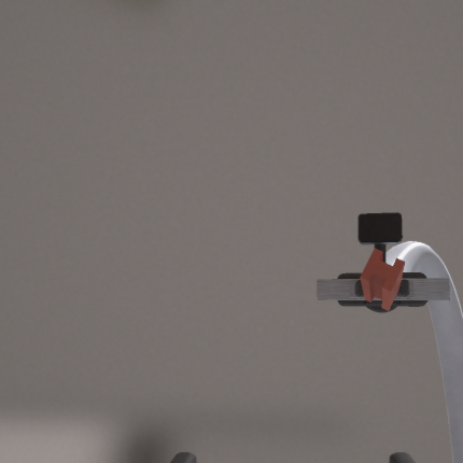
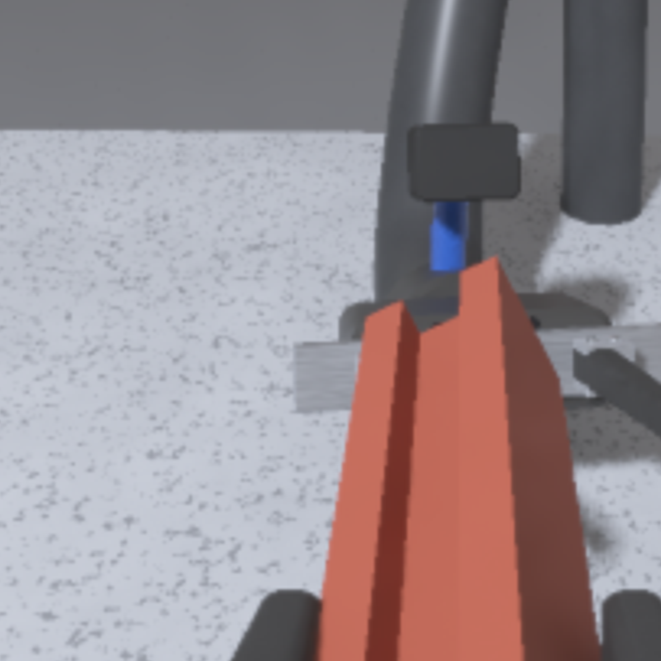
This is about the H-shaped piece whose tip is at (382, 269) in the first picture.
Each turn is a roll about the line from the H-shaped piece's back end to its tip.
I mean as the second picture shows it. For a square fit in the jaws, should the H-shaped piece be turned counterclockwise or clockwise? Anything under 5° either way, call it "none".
Clockwise

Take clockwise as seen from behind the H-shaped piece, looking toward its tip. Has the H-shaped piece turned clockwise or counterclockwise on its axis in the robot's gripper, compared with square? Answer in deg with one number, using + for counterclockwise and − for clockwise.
26
